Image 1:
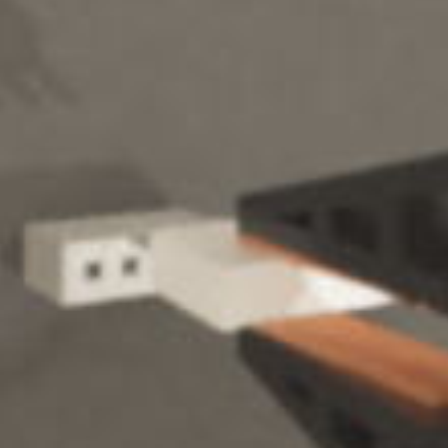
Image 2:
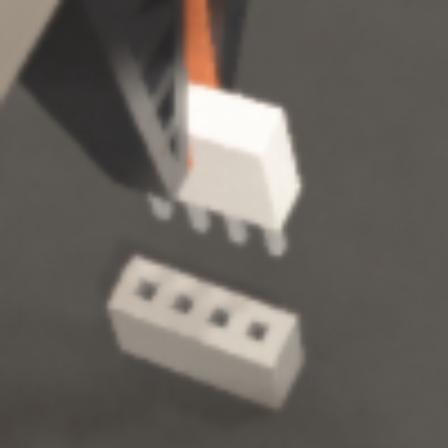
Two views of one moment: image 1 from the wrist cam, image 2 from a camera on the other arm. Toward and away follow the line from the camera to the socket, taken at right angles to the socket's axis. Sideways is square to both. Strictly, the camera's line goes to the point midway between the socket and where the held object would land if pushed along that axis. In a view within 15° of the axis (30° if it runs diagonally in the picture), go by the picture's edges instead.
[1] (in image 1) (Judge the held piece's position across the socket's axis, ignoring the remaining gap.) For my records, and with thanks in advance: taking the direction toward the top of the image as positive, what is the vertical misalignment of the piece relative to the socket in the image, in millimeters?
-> +6.1 mm
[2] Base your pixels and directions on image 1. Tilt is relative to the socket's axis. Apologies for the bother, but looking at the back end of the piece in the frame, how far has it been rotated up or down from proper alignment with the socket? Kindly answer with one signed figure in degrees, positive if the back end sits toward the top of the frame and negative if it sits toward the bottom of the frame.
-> -2°
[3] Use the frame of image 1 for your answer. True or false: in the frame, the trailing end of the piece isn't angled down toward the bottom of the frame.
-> False
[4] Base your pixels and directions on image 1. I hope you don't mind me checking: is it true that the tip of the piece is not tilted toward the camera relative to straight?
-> Yes
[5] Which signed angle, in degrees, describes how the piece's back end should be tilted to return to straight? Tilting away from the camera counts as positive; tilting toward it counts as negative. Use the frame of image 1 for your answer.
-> +2°
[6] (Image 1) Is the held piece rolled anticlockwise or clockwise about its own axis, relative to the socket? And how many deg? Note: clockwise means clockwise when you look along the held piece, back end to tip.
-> anticlockwise, 1°
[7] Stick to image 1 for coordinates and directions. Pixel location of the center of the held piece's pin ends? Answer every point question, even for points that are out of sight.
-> [192, 227]
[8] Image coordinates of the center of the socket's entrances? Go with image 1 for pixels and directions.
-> [149, 264]
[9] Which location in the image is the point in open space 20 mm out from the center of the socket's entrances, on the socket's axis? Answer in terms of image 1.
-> [228, 298]
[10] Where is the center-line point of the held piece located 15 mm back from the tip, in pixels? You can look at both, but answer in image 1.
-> [252, 254]
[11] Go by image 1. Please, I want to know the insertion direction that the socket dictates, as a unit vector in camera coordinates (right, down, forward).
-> [-0.55, -0.06, 0.83]
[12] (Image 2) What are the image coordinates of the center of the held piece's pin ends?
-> [220, 231]
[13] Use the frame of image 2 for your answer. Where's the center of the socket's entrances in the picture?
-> [201, 309]
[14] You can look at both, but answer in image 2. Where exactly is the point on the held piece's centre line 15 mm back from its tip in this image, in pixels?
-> [201, 168]
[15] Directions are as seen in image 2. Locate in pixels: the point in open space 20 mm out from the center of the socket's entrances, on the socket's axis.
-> [183, 232]
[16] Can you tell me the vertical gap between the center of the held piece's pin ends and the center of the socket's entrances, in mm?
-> 10.1 mm
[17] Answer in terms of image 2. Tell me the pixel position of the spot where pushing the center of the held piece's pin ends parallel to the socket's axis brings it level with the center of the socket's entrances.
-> [227, 269]
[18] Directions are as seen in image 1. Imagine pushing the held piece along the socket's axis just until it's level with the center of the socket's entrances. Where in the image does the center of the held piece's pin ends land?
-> [154, 214]
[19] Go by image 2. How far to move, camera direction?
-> 4.8 mm toward the camera.
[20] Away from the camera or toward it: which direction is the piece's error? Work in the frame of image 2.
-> Away from the camera.
